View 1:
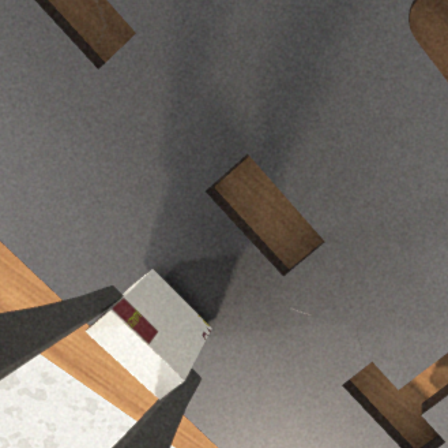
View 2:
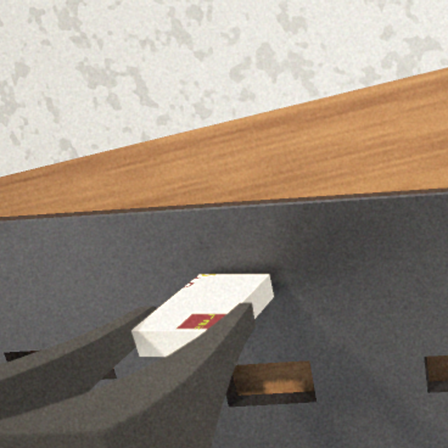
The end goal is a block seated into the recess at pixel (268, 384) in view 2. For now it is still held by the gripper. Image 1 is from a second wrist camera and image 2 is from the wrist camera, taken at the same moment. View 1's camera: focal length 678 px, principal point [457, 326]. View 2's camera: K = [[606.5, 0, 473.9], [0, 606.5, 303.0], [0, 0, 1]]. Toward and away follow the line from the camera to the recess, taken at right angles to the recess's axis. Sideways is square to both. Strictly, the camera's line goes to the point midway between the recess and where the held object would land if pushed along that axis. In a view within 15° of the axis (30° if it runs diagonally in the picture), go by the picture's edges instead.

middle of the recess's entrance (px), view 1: [266, 217]
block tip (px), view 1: [172, 307]
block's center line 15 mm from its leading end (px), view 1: [152, 334]
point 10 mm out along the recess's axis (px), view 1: [253, 227]
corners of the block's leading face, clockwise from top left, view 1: [131, 285], [152, 268], [212, 328], [191, 344]
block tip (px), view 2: [236, 285]
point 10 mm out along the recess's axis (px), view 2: [254, 405]
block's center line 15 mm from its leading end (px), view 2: [204, 317]
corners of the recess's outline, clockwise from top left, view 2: [219, 366], [309, 360], [316, 402], [228, 407]
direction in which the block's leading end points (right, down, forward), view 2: [0.07, -0.43, 0.90]
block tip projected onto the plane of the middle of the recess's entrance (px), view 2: [240, 282]
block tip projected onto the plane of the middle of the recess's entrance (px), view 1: [176, 303]
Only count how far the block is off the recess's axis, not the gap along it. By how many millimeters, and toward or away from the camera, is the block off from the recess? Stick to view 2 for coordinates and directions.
16.4 mm toward the camera.
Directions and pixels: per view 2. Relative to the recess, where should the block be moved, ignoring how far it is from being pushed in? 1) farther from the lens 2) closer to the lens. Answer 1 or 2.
1
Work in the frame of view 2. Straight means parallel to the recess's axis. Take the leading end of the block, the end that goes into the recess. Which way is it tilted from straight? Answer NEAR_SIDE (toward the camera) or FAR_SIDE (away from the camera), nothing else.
NEAR_SIDE
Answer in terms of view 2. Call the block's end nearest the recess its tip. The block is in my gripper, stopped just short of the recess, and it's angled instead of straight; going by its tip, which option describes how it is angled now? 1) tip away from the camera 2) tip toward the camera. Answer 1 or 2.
2
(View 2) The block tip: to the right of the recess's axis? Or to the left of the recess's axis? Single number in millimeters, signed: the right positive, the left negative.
-19.2
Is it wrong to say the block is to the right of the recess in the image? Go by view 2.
Yes
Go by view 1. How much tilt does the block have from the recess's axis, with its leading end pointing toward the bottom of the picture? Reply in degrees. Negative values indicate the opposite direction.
0
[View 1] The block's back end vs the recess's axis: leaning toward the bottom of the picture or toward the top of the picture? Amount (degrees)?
0 degrees
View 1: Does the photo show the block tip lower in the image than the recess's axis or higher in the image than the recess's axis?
lower
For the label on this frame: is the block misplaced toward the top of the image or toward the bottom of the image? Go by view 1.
Bottom
